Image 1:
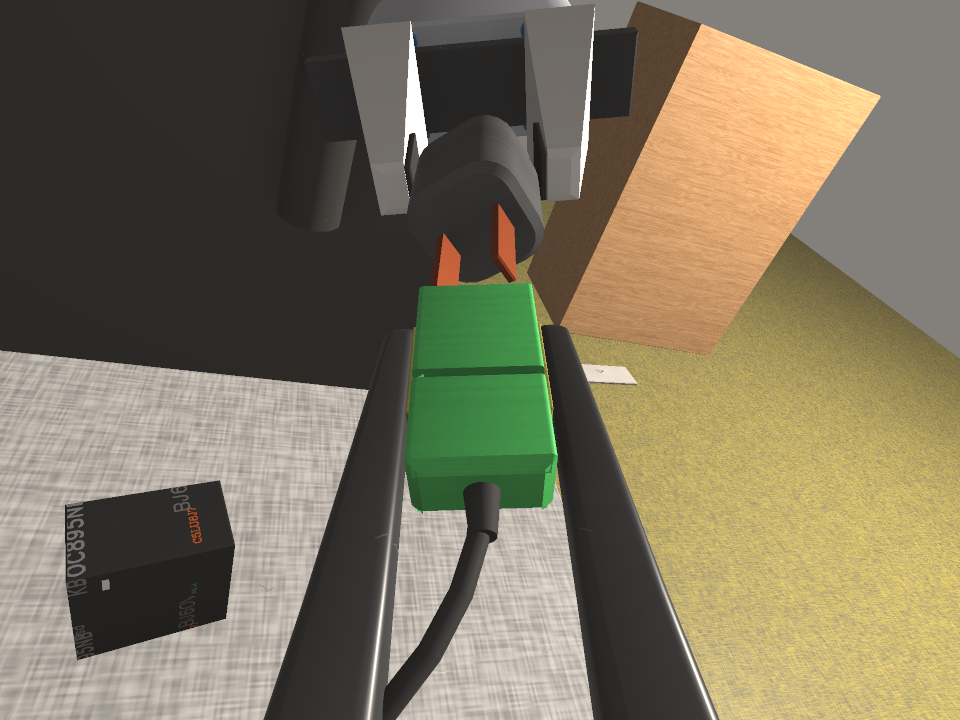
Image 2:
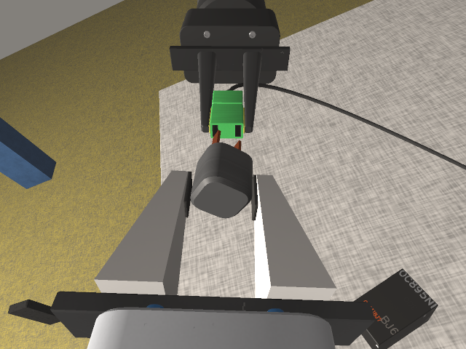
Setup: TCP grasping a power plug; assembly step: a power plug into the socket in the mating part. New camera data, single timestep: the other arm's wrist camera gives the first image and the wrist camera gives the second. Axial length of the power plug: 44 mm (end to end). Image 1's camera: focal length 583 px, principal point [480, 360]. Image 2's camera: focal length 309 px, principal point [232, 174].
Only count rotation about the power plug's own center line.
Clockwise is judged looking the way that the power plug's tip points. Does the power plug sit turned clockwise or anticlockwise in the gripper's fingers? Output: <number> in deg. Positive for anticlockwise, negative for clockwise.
-27
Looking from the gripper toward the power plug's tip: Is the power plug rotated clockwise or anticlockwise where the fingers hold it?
clockwise
